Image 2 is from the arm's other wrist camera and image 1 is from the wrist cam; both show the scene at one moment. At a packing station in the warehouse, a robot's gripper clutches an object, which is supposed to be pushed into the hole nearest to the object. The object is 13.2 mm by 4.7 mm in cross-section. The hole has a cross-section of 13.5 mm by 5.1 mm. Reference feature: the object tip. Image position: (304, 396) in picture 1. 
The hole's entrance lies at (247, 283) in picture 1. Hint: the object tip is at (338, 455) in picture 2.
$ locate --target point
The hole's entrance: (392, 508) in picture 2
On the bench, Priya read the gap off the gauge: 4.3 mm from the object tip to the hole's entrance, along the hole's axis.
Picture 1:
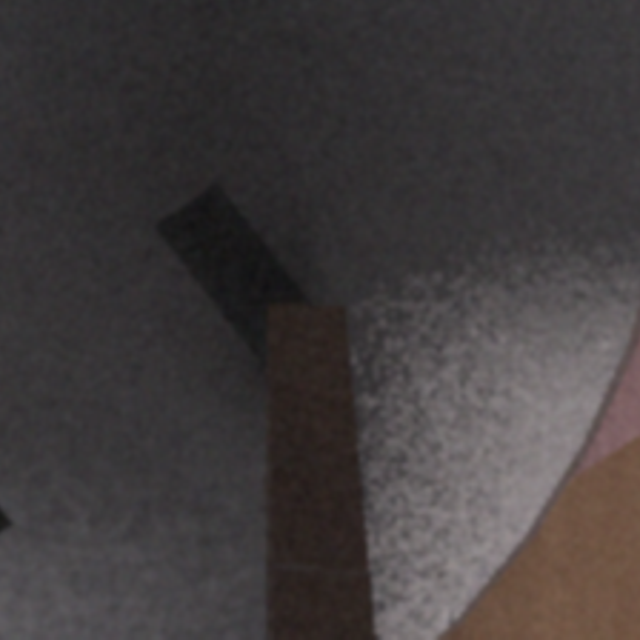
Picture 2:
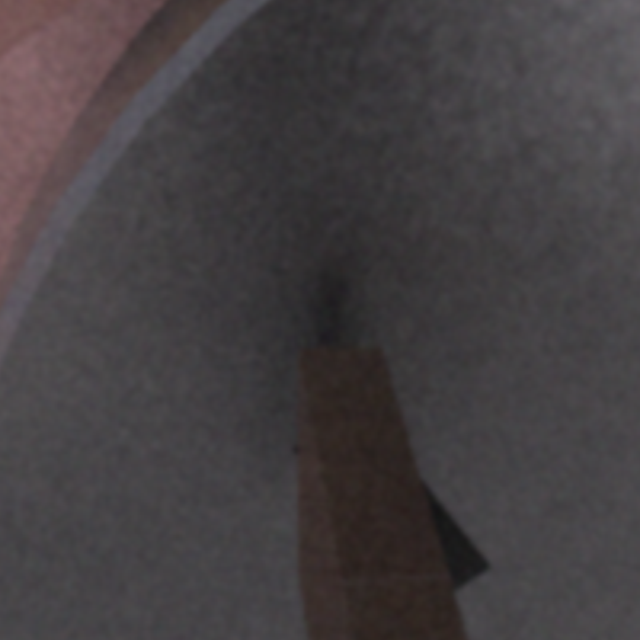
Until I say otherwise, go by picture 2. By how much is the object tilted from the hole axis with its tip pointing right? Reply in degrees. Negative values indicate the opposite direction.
-3
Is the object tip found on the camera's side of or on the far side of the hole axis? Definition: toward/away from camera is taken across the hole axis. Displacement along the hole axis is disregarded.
camera's side
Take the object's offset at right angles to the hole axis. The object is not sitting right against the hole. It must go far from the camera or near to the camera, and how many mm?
Far from the camera, by 6.1 mm.
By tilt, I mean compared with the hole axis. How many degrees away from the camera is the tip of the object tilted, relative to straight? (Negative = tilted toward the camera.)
4°
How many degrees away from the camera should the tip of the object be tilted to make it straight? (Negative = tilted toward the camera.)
-4°
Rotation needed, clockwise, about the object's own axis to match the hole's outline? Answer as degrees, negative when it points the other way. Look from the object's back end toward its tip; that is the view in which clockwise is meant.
-36
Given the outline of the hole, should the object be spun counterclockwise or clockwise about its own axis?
counterclockwise
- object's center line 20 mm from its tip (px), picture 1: (313, 594)
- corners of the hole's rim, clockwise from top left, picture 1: (153, 226), (217, 181), (340, 340), (276, 382)
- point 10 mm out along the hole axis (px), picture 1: (254, 352)
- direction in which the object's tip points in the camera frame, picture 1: [0.05, -0.31, 0.95]
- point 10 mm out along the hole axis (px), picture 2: (405, 603)
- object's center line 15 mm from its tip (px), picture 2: (366, 585)
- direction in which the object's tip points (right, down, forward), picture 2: [-0.05, -0.18, 0.98]
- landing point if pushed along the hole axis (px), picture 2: (335, 419)
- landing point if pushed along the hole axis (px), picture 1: (299, 366)
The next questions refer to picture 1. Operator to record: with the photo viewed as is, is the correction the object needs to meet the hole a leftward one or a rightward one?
Leftward
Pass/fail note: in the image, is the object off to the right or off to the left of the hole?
Off to the right
